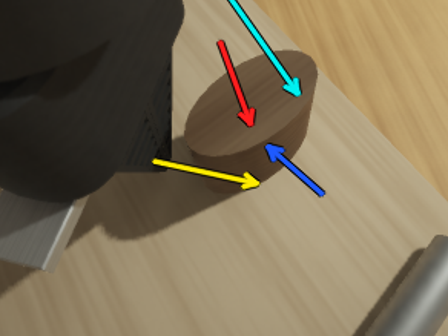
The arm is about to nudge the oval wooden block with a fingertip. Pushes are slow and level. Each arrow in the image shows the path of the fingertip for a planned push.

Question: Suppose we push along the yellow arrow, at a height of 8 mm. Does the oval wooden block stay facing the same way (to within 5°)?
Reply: No.
